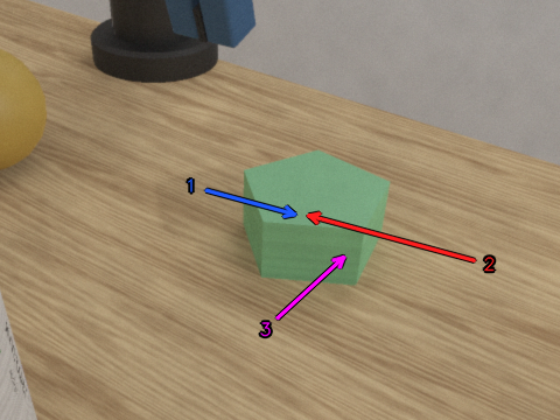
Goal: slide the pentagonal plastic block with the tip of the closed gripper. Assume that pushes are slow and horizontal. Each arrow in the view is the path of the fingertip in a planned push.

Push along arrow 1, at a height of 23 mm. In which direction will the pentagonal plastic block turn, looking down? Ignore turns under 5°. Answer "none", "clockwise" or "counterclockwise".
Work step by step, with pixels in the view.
The push goes from (206, 190) to (294, 214).
In the view, it goes mostly right.
The center of mass is at (313, 216). Projected to the push's height, it's at (314, 200).
The push's line passes below the center of mass.
Pushing right, below the center of mass, turns it counterclockwise.
Answer: counterclockwise
